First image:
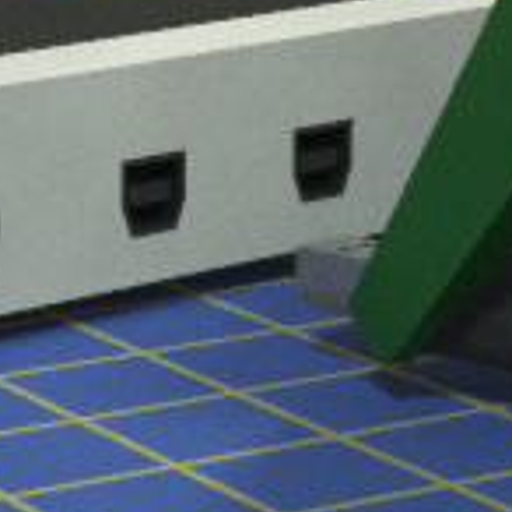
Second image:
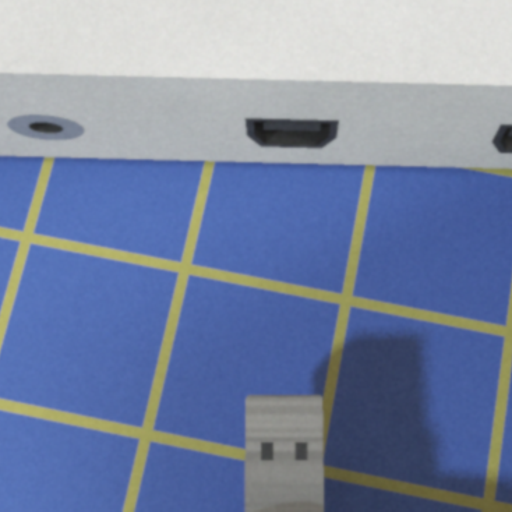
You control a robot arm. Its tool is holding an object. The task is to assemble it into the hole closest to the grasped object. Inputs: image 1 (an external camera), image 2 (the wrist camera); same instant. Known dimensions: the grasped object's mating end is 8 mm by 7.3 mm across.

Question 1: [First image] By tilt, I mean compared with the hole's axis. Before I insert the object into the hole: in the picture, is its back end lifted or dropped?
Lifted
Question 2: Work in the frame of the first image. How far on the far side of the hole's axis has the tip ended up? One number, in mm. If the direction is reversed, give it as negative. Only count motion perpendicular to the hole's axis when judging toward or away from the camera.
1
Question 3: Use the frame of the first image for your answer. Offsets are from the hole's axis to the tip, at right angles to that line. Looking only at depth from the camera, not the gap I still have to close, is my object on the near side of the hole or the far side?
It's on the far side.
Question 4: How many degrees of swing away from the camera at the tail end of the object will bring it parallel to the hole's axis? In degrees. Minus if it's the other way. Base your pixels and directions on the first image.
-1
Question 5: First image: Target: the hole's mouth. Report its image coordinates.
x=153, y=194
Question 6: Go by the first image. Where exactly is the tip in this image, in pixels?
x=320, y=271
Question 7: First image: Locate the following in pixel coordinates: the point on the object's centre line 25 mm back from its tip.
x=487, y=306
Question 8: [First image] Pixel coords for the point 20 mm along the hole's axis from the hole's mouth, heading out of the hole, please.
x=268, y=221
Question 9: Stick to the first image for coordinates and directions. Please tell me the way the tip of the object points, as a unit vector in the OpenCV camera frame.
[-0.63, -0.22, 0.75]
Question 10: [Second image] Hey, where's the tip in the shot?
x=284, y=399
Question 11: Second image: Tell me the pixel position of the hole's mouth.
x=291, y=133
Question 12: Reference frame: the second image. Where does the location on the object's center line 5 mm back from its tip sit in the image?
x=284, y=447
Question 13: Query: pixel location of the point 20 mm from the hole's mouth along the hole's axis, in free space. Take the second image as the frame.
x=287, y=310
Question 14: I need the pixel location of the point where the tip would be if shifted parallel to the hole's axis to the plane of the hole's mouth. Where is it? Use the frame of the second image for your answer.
x=290, y=146
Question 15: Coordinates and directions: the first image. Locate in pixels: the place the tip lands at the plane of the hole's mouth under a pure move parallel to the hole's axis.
x=153, y=230
